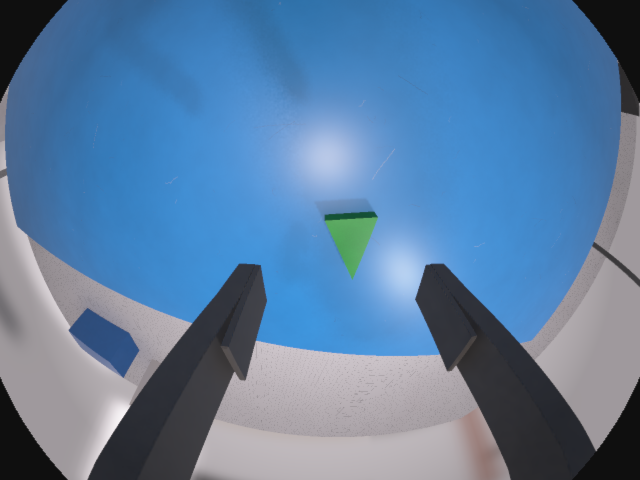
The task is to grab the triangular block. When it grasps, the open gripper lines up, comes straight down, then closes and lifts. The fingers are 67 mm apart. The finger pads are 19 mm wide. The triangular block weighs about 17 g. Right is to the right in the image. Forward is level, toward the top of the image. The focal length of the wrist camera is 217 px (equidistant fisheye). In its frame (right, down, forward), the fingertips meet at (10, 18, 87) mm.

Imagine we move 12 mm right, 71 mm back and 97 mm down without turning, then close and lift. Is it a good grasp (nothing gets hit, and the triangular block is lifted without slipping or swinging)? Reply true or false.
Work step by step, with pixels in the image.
Open fingertips: (308, 279) and (377, 278)
Their height above the table: 7 mm
Way in: clear.
The fingers overlap it by 7 mm from their tips.
Width at the pads: 2 mm
Once gripped, the pads press on it about 20° from head-on.
Weight: about 17 g
Center of mass: (351, 237), 38 mm horizontally from the middle of where it's gripped
The pads can hold that.
Answer: true

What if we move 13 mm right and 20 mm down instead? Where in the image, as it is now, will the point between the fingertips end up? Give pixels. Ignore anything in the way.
(366, 258)

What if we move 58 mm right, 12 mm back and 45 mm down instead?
(423, 253)
